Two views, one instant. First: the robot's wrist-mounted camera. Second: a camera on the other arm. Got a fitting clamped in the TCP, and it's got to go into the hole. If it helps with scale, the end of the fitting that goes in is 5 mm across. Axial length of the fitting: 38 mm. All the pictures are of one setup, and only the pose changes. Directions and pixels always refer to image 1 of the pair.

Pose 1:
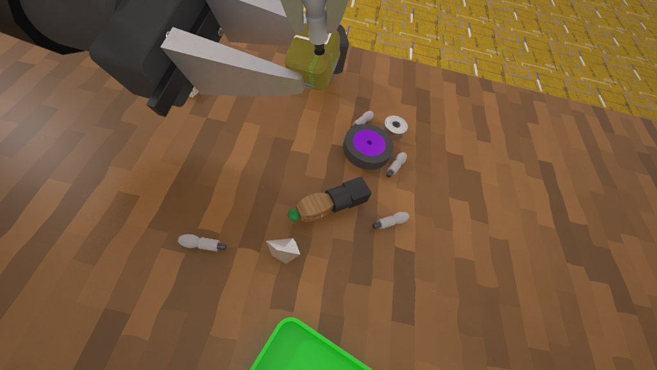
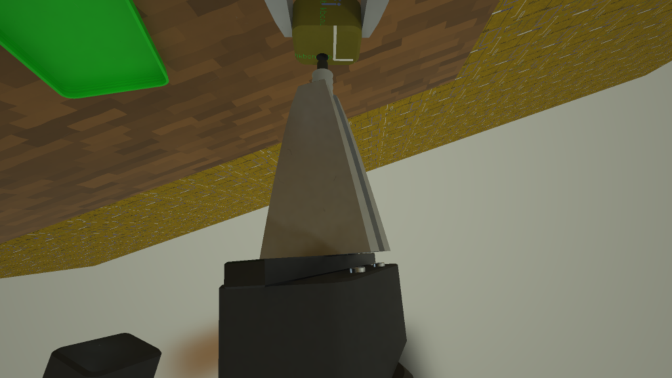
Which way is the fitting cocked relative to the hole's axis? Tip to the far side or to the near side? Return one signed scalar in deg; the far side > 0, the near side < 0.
0
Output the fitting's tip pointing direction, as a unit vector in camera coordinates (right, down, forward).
[0.05, 0.29, 0.95]

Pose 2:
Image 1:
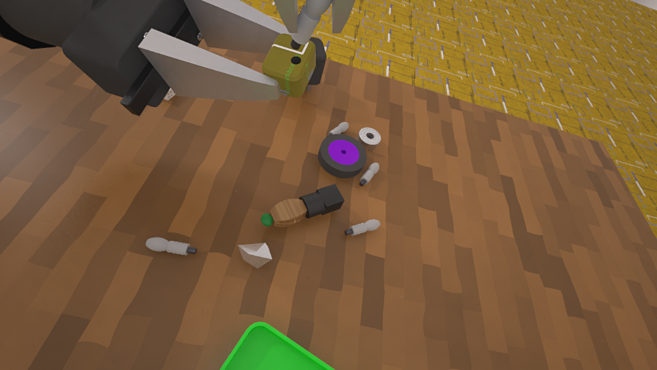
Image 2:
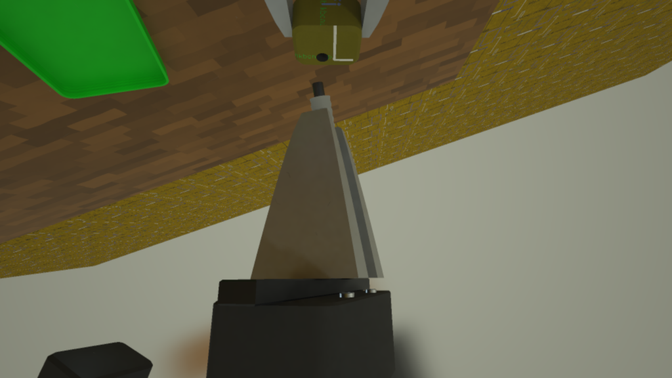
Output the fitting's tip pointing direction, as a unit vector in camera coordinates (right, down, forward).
[-0.45, 0.31, 0.83]

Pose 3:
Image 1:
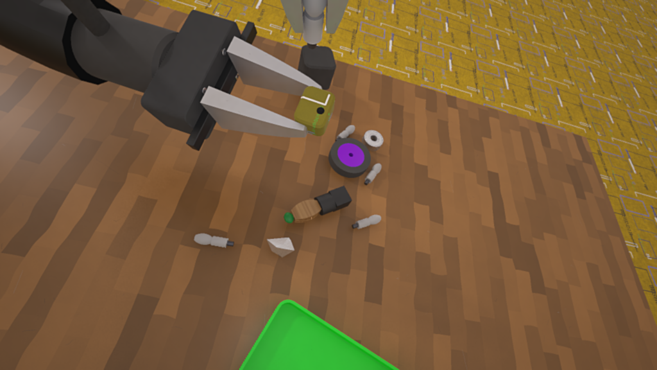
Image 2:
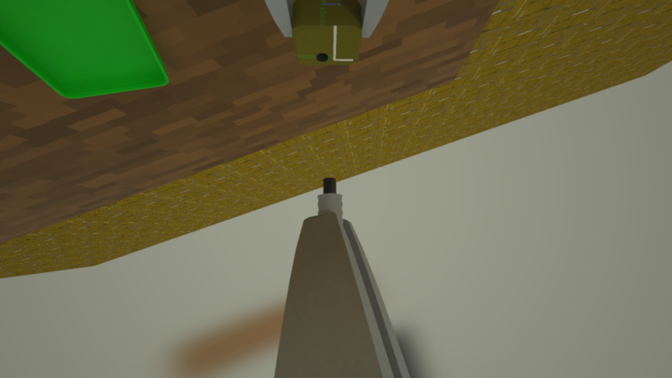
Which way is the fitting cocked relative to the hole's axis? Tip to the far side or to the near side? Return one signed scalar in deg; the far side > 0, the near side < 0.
0
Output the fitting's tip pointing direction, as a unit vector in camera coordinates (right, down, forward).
[-0.10, 0.23, 0.97]
